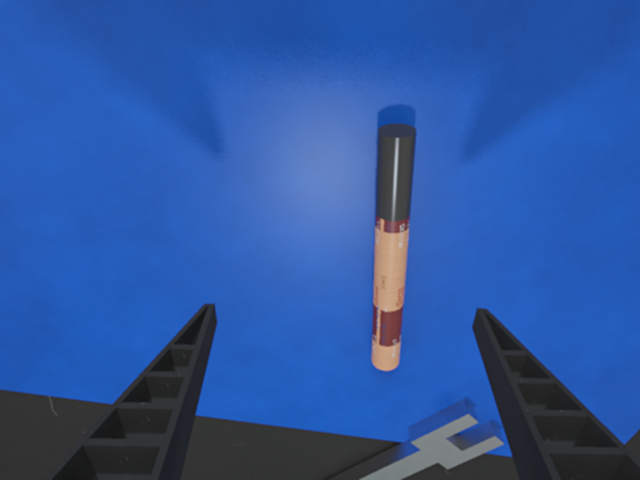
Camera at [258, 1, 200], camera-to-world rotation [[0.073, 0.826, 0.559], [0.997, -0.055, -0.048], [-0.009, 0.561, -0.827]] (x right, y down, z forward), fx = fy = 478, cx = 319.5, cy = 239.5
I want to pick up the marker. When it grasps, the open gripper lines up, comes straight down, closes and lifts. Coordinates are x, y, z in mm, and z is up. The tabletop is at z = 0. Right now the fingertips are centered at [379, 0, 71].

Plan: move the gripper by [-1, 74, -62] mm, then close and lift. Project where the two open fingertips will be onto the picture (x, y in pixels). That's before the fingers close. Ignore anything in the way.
[399, 211] and [602, 214]

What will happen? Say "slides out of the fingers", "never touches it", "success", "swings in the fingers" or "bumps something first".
bumps something first
